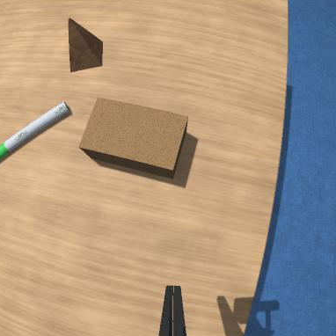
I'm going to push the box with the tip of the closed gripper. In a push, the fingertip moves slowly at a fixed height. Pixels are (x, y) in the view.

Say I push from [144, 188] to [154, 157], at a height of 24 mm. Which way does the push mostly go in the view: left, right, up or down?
up

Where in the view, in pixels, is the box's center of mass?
[135, 138]

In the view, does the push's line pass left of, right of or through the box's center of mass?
Right of it

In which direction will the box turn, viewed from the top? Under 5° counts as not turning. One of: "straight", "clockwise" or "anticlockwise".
anticlockwise
